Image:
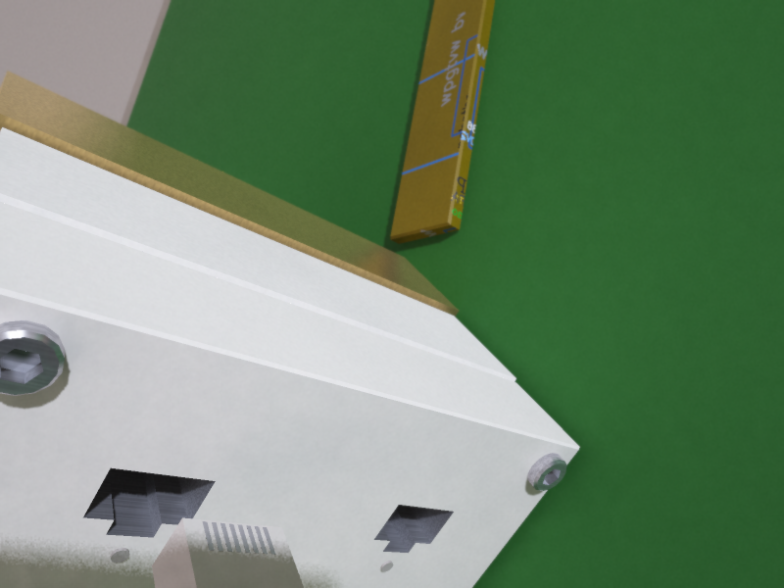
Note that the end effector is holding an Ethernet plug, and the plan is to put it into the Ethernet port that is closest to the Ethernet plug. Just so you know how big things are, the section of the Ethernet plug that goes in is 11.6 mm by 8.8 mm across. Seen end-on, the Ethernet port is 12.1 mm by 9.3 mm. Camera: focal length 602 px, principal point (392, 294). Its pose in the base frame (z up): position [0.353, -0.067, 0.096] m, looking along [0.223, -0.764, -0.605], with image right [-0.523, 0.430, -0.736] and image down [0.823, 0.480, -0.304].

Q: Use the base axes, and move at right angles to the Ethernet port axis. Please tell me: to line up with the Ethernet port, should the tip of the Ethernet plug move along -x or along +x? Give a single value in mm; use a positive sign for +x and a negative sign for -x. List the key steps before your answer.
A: Move right ≈ -5.6 mm, along [-0.55, 0.00, -0.84]
Move farther from the camera ≈ -0.2 mm, along [0.84, 0.00, -0.55]
x: -5.6 × -0.55 + -0.2 × 0.84 = 2.9 mm
Answer: 2.9
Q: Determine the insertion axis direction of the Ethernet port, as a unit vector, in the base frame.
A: [0.00, -1.00, 0.00]
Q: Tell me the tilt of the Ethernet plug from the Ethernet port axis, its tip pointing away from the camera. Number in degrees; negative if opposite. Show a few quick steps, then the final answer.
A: If it were straight, the Ethernet plug would be seen about 52° from end-on
It's seen about 53° from end-on
Its back end leans 53 - 52 = 1° farther from the camera, so its tip points closer to the camera
Answer: -1
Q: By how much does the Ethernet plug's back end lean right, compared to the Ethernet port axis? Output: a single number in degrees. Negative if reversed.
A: 0
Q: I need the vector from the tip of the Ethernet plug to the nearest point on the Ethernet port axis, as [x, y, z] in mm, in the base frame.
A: [2.9, 0.0, 4.8]
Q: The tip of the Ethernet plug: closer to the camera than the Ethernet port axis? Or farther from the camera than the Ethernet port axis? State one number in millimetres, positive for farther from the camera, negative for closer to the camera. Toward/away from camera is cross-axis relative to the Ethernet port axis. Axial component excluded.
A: 0.2
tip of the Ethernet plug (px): (219, 543)
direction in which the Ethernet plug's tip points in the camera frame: [-0.42, -0.49, 0.76]
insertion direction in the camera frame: [-0.43, -0.48, 0.76]
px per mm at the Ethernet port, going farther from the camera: 6.2
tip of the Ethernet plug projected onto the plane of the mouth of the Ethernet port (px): (203, 484)
